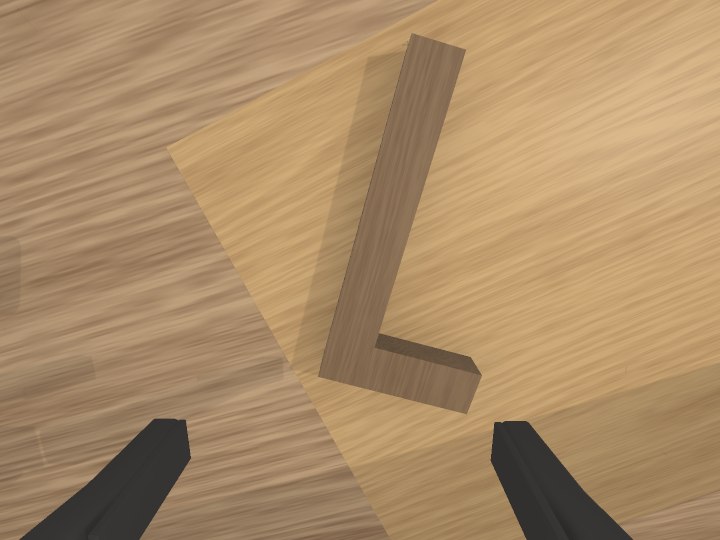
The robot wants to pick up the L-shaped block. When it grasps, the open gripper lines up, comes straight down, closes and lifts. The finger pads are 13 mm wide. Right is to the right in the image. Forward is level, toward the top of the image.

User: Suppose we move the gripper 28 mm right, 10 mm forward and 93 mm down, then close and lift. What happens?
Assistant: It's held firmly, and lifts cleanly.
